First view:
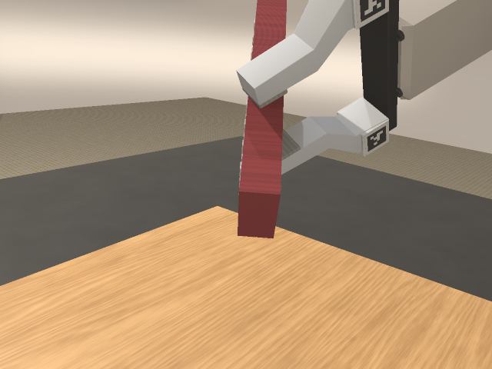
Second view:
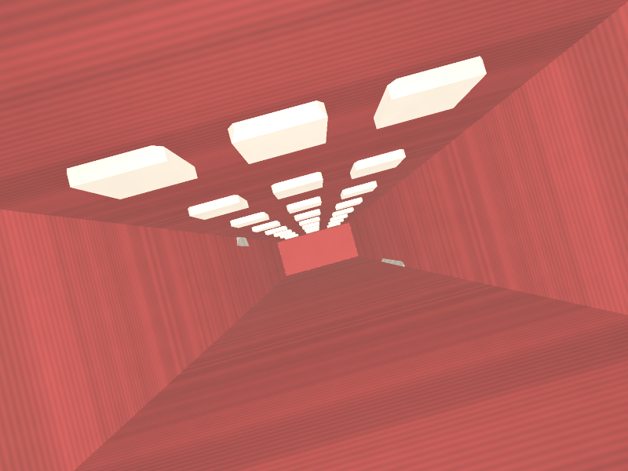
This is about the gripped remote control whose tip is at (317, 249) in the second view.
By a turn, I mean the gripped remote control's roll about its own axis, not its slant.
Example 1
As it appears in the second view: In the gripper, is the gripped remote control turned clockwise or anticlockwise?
anticlockwise
